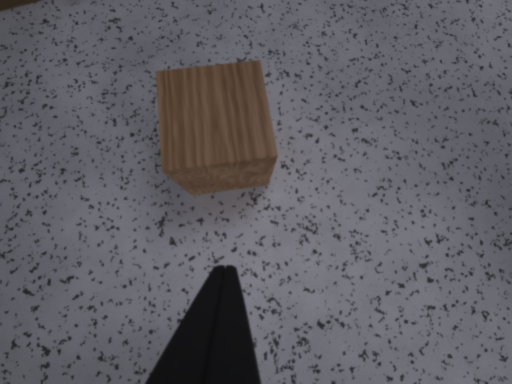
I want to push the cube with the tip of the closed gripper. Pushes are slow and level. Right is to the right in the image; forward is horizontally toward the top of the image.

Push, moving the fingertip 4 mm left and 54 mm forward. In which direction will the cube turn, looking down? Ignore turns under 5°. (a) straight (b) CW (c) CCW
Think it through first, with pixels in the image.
The push goes from [225, 270] to [219, 146].
In the image, it goes mostly up.
The center of mass is at [221, 137]. Projected to the push's height, it's at [217, 122].
The push's line passes through the center of mass.
Pushing up, through the center of mass, slides it with almost no turn.
Answer: a

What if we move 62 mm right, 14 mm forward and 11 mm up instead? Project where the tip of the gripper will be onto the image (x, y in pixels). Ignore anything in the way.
[386, 235]

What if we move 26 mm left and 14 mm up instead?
[143, 276]
